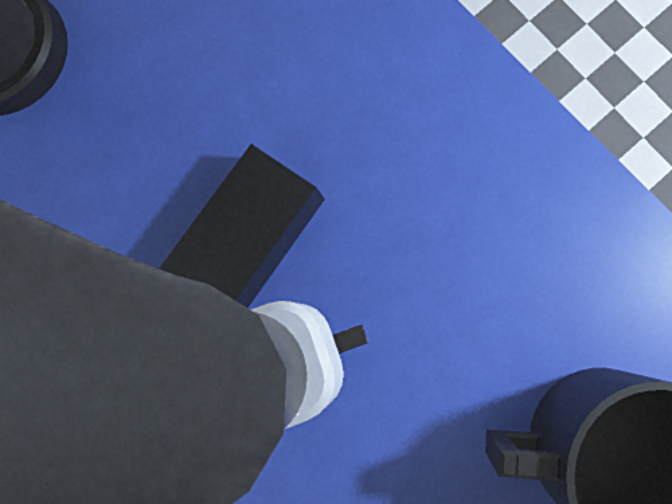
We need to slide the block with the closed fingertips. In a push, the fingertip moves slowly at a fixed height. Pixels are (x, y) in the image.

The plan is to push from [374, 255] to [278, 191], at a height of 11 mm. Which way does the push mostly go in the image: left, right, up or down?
left

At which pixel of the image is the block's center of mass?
[243, 235]

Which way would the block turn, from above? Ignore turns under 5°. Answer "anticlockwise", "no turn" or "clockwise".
anticlockwise
